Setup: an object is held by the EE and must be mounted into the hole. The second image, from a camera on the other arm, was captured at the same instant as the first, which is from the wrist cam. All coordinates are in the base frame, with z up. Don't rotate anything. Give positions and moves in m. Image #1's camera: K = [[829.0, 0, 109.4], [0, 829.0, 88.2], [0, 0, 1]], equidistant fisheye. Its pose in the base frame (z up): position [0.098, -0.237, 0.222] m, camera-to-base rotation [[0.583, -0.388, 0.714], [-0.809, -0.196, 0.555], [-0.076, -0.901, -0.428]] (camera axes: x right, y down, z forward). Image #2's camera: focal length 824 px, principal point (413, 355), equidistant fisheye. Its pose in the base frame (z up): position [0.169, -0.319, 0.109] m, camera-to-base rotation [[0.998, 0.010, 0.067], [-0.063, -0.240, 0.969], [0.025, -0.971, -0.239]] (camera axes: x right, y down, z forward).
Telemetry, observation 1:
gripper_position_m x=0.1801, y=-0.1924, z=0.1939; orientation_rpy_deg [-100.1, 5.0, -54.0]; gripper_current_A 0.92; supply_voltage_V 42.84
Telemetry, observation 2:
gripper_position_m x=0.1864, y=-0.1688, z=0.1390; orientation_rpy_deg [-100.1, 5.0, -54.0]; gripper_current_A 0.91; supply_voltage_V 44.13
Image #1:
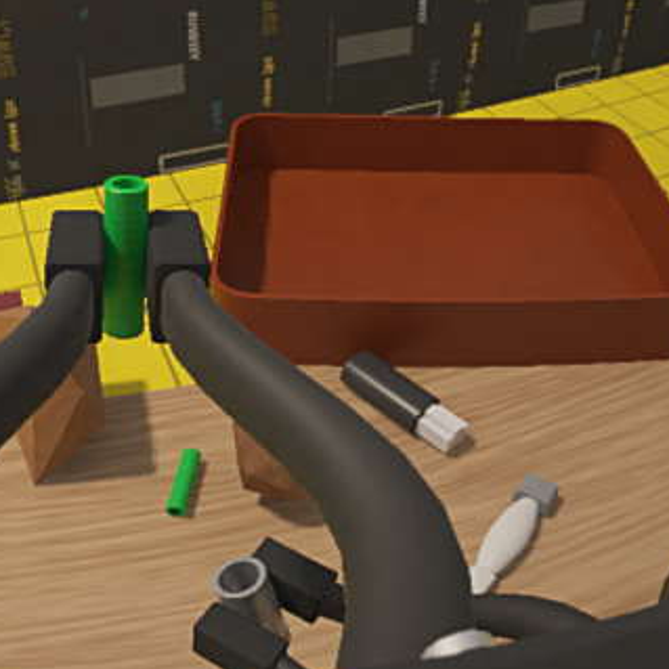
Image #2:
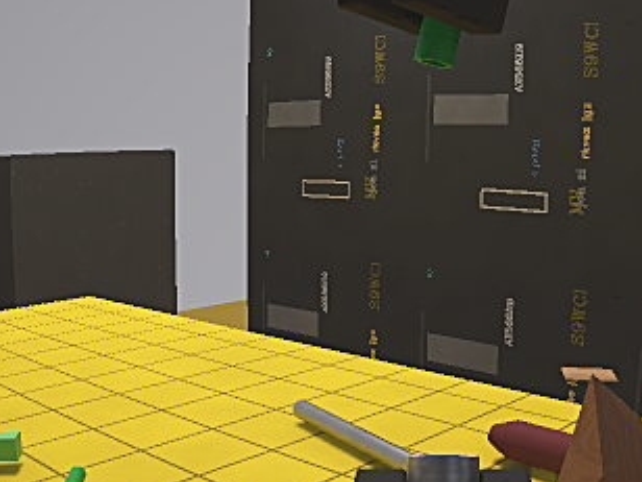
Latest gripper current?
0.91 A

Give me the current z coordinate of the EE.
0.1390

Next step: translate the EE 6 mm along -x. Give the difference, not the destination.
x=-0.0060, y=0.0000, z=0.0000

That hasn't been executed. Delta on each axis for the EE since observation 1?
x=0.0063, y=0.0236, z=-0.0549
